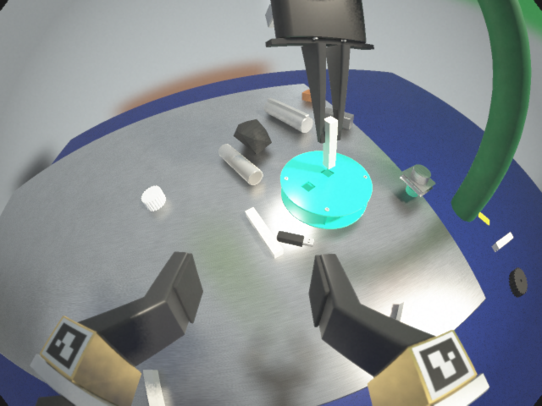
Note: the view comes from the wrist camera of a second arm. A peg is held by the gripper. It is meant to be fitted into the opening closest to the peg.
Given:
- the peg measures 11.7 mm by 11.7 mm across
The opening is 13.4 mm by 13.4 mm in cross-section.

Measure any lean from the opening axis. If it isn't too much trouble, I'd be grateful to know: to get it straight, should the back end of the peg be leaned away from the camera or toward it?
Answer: Away

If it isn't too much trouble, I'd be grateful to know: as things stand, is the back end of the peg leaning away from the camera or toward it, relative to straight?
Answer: Toward

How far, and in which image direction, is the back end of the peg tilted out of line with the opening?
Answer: 4° to the left

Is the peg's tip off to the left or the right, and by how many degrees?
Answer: The right, 4°
